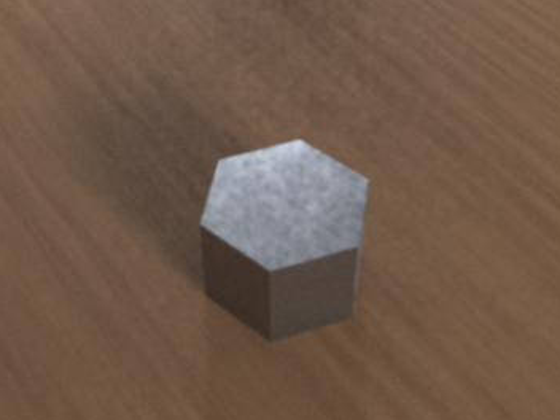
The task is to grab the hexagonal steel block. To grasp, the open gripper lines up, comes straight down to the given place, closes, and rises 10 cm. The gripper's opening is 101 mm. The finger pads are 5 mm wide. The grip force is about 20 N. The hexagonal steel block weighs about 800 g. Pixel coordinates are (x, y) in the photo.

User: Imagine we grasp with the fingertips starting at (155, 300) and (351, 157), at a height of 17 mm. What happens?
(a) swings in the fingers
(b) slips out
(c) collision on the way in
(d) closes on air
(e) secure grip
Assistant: e
